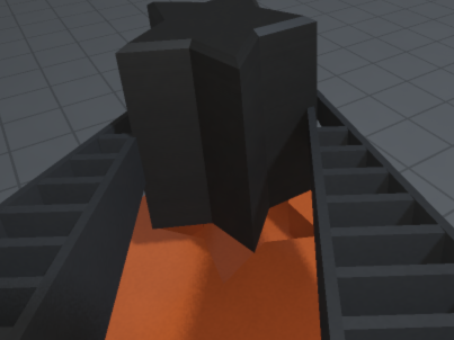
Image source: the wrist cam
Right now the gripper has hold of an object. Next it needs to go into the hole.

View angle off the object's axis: 48.3°
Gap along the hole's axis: 11.2 mm
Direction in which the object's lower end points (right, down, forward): [0.03, 0.88, 0.47]
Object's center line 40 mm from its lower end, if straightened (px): (219, 35)

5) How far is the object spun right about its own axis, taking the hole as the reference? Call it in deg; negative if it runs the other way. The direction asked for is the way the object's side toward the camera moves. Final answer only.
23.5

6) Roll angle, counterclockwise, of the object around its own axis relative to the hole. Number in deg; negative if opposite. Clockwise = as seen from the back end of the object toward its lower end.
23.5

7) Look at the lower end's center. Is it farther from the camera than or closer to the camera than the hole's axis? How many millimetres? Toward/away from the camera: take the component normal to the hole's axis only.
Closer, 6.3 mm

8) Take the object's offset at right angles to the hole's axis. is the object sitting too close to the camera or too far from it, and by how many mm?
too close to the camera, 6.3 mm
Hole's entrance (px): (241, 210)
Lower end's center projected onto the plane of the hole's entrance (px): (235, 229)
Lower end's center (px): (232, 193)
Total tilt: 1.5°
